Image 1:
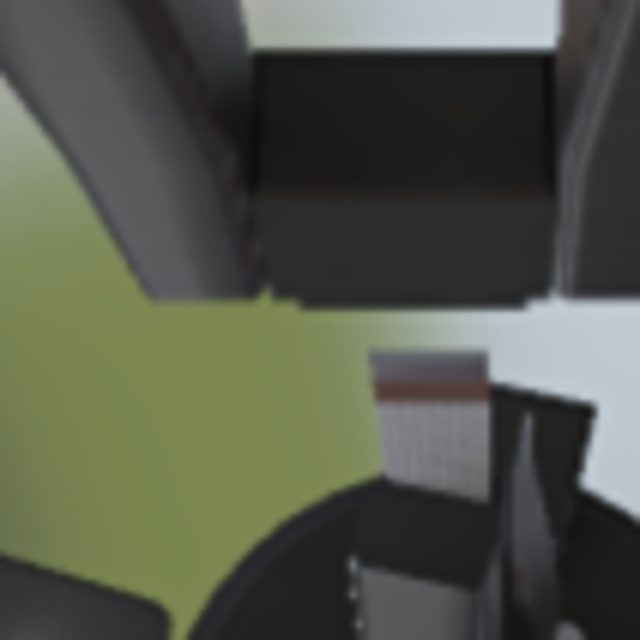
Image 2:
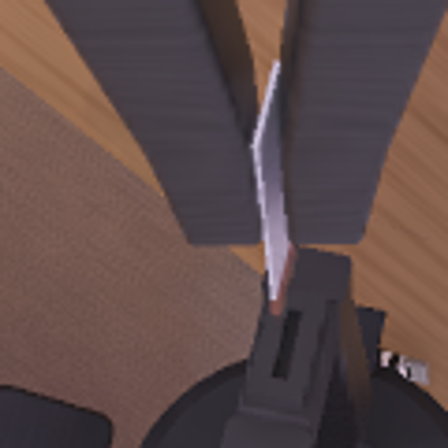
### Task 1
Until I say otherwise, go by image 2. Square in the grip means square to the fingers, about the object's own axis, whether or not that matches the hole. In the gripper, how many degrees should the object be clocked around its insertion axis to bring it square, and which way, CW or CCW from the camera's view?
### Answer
13.0° CCW
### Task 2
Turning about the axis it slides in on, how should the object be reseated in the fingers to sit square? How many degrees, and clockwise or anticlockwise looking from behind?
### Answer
13.0 degrees anticlockwise
